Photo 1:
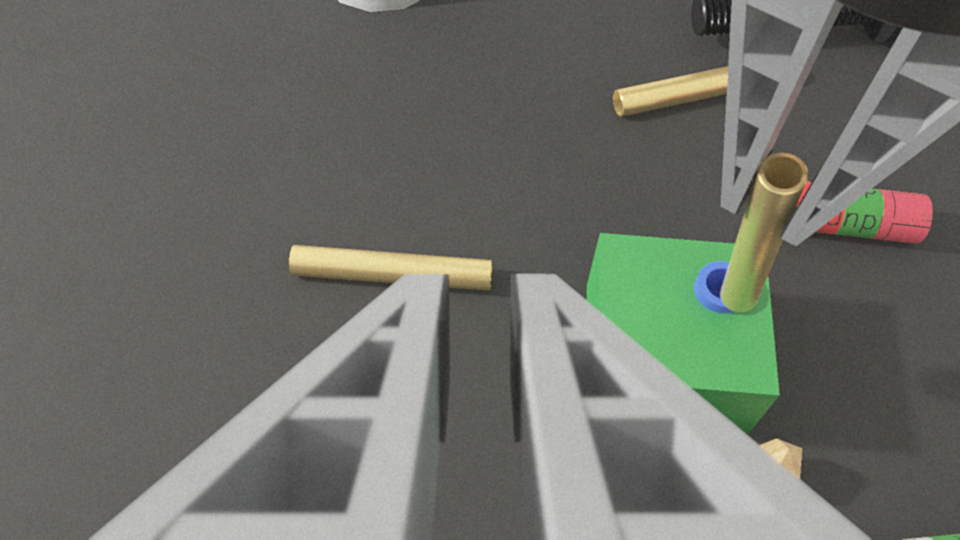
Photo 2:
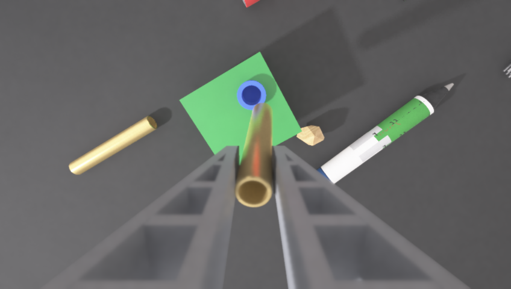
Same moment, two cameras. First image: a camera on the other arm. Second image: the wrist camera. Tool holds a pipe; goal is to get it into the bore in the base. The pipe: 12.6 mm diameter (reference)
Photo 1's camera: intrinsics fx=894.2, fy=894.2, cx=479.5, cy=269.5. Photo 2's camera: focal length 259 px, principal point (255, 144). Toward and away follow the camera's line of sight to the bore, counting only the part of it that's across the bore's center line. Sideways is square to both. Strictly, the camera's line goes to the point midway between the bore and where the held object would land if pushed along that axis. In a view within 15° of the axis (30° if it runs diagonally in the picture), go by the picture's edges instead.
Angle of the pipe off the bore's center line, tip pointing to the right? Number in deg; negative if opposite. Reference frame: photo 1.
4
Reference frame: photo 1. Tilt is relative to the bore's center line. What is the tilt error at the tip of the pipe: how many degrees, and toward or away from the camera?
9° away from the camera
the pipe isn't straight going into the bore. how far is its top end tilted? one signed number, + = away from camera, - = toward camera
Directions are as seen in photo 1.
-9°
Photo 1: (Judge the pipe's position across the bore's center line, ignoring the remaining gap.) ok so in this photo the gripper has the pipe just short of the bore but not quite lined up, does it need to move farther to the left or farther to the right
farther to the left
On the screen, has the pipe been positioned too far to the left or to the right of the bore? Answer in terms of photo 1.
It has been positioned too far to the right.
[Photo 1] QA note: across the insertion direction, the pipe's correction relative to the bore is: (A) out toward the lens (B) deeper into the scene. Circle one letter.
B
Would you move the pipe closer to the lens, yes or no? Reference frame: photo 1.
No
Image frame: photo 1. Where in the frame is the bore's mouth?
(723, 283)
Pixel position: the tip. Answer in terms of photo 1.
(739, 295)
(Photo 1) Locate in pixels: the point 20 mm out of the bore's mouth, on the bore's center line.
(738, 255)
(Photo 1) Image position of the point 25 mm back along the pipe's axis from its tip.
(750, 264)
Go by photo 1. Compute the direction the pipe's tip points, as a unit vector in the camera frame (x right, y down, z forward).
[0.12, 0.41, 0.90]
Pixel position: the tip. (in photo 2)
(262, 112)
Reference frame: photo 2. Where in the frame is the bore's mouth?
(251, 95)
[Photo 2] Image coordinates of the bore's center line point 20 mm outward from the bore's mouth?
(251, 99)
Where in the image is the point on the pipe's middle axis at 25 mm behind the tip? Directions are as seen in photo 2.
(260, 127)
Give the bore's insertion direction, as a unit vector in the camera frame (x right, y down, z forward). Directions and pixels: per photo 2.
[0.00, -0.29, 0.96]
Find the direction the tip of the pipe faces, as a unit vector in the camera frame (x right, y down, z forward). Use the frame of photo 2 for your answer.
[0.06, -0.44, 0.90]
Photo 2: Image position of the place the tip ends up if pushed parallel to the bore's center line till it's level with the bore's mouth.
(262, 109)
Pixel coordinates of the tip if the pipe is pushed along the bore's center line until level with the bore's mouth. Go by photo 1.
(729, 311)
